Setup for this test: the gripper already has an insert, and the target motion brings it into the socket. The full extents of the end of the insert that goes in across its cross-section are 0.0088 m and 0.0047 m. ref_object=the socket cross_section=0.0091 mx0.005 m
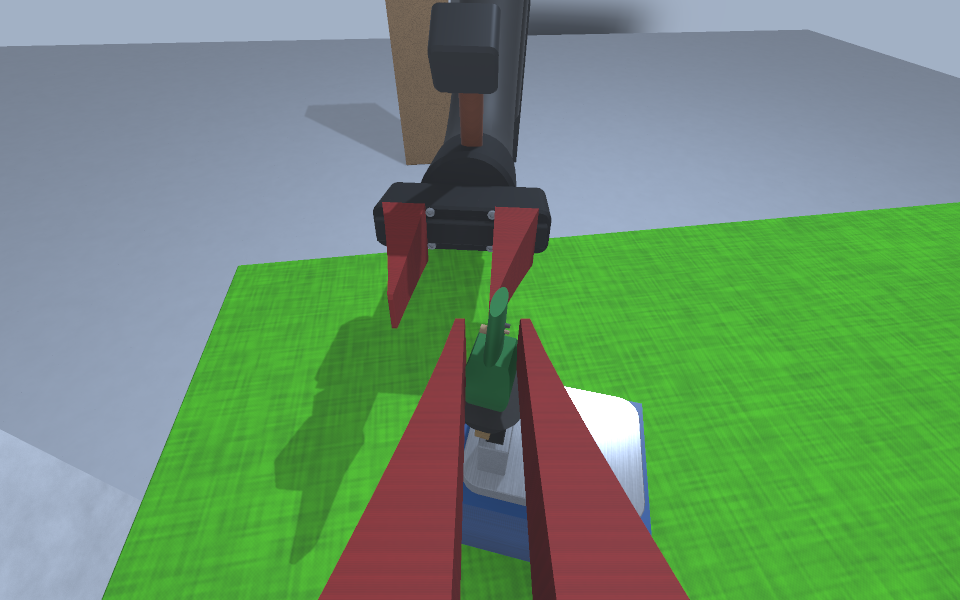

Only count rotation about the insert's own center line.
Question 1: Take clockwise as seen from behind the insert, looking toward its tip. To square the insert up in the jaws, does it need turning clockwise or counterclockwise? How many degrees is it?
16° counterclockwise

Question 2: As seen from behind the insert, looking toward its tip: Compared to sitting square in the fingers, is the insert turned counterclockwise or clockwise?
clockwise

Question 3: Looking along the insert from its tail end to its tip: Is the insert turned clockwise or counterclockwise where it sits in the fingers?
clockwise
